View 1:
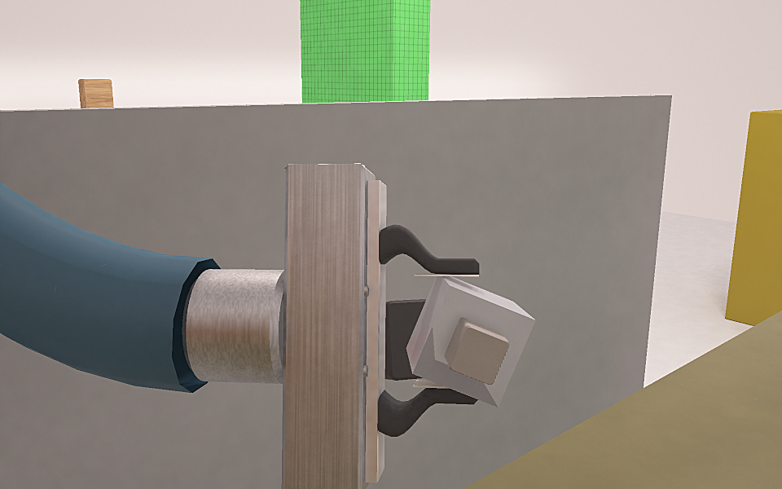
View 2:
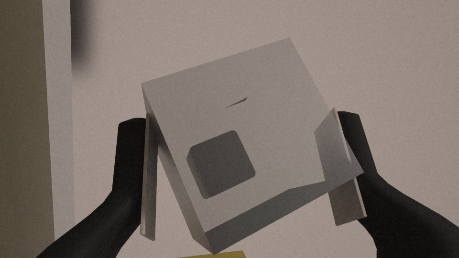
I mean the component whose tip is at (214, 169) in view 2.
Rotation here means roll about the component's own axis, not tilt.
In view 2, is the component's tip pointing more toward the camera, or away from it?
Away

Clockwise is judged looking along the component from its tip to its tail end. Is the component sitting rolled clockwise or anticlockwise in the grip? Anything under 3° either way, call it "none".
Clockwise

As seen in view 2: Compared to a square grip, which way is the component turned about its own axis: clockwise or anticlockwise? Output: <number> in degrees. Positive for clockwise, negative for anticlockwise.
-21.6
